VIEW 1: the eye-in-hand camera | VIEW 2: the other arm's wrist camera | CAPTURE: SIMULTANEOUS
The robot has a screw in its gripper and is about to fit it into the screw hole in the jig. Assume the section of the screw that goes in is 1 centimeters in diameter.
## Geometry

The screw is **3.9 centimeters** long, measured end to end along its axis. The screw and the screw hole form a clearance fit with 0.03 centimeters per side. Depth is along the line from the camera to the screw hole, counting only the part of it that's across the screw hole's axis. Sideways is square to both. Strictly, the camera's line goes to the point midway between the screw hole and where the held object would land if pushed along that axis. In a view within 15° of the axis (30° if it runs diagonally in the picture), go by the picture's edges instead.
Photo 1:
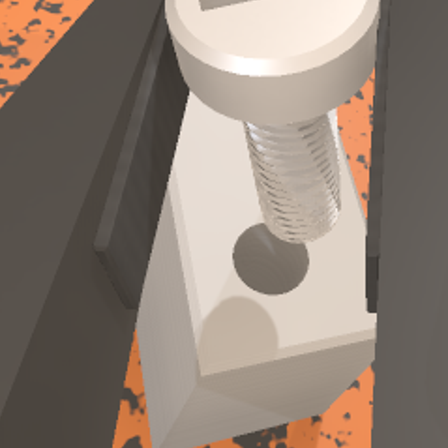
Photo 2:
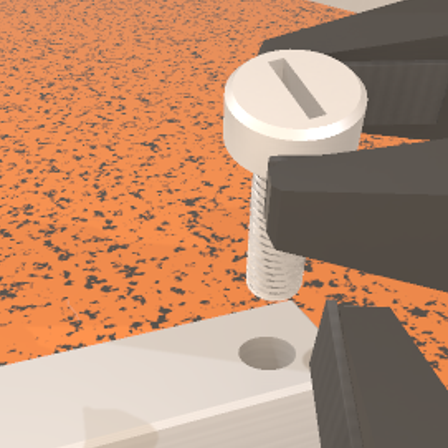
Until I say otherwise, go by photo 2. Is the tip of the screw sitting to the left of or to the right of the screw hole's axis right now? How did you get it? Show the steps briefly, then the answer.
Tip at [273, 280], screw hole at [267, 352]
Gap along the axis ≈ 15.3 mm
Pushed straight in, it lands at [270, 352]
Its miss has a component of 3.8 px to the right
Scale that way ≈ 5.45 px/mm
Offset = 3.8 / 5.45 = 0.7 mm
=> right

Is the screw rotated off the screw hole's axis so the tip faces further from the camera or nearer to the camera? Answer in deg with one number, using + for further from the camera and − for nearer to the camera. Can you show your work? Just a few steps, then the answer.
If it were straight, the screw would be seen about 60° from end-on
It's seen about 40° from end-on
Its tail end leans 60 - 40 = 20° nearer to the camera, so its tip points further from the camera
=> 20

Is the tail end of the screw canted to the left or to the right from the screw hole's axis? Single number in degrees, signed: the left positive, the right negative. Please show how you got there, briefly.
Tip at [273, 280]
30 mm back along its center line: [289, 143]
If it were straight, that would be at [279, 108]
The difference has a component of 10.7 px to the right
At about 6.85 px/mm, that's 10.7 / 6.85 = 1.6 mm
Its tail end leans asin(1.6 / 30) = 3° that way, so its tip points to the left
=> -3

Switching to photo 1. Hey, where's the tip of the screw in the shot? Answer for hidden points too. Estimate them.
[302, 208]

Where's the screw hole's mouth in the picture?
[271, 257]

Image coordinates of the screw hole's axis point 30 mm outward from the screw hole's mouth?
[339, 141]

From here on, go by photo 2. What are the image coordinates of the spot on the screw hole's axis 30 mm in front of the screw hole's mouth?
[272, 202]

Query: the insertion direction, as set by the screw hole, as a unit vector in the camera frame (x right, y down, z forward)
[0.03, 0.83, 0.56]

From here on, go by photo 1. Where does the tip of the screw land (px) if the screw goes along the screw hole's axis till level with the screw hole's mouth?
[270, 262]

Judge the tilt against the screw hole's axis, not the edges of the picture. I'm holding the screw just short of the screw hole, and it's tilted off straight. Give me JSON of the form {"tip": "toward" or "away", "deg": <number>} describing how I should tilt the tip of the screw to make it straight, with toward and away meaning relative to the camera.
{"tip": "toward", "deg": 8}

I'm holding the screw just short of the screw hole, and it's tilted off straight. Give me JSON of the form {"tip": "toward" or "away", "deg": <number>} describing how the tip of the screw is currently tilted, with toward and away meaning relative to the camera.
{"tip": "away", "deg": 8}
